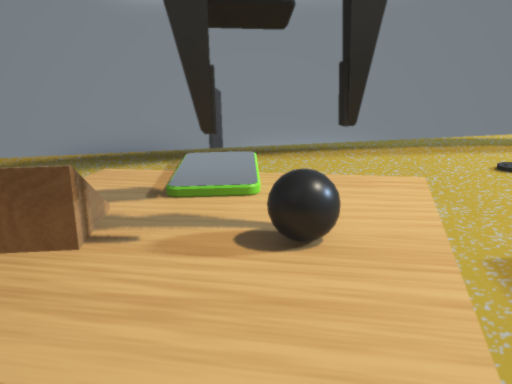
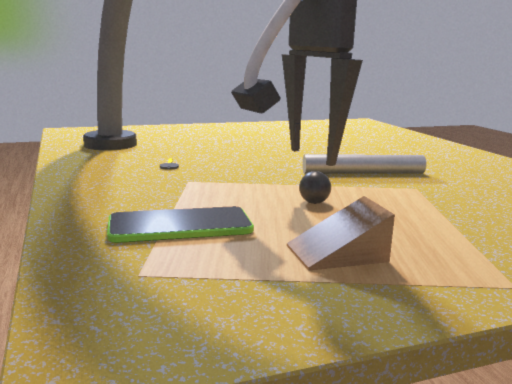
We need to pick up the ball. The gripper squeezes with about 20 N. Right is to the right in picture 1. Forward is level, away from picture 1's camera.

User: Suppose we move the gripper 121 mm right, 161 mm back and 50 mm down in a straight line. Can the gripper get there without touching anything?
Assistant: No.
